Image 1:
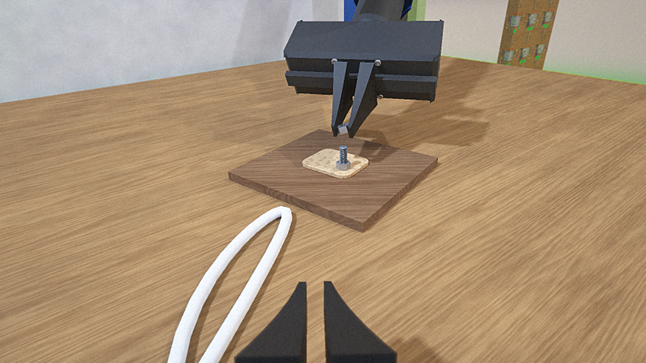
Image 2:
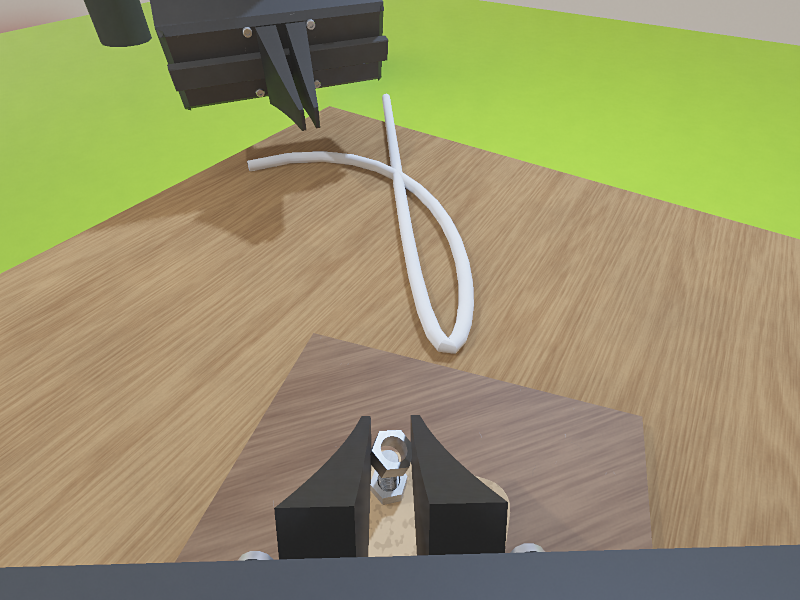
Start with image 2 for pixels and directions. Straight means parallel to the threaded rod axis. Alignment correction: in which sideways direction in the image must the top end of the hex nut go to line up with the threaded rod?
Left
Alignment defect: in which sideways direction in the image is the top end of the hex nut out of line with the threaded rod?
Right
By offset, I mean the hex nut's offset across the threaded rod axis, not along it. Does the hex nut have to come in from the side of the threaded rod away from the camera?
No
